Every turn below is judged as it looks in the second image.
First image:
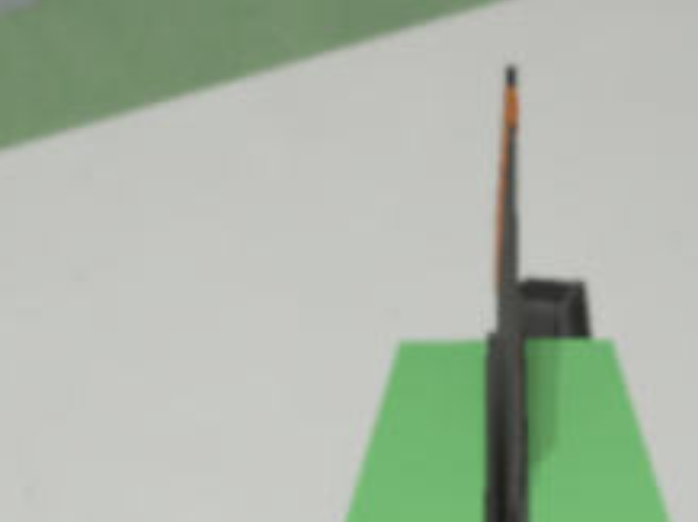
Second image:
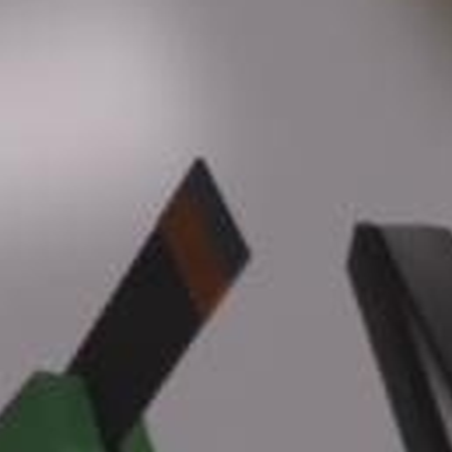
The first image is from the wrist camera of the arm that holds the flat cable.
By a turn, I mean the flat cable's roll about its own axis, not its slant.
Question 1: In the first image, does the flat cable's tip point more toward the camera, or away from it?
away

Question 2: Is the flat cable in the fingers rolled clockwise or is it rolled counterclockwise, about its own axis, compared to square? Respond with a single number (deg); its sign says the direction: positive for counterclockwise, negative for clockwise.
4
